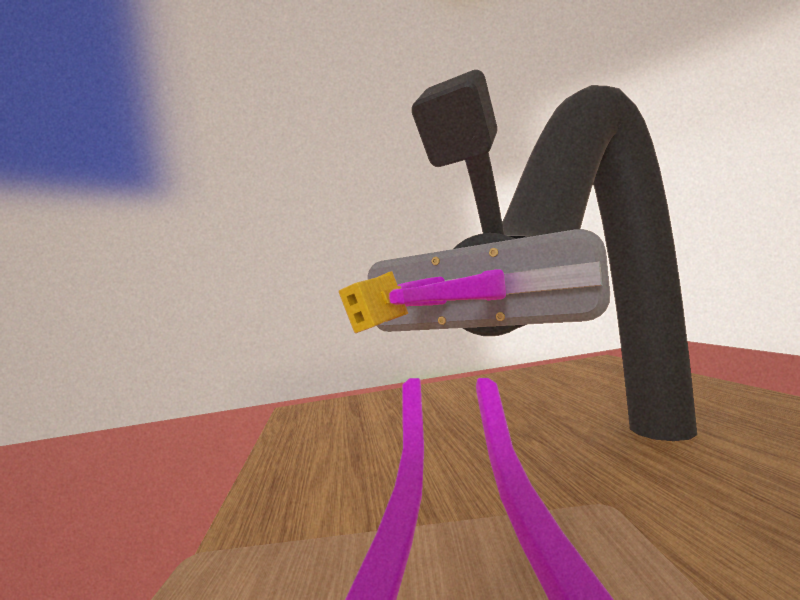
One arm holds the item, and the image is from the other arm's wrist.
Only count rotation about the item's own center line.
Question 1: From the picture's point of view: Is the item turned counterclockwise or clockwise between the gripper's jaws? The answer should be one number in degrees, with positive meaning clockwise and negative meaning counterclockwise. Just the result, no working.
-14

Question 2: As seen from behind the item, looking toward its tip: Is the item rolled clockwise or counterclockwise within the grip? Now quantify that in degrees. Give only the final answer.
Clockwise, 14 degrees
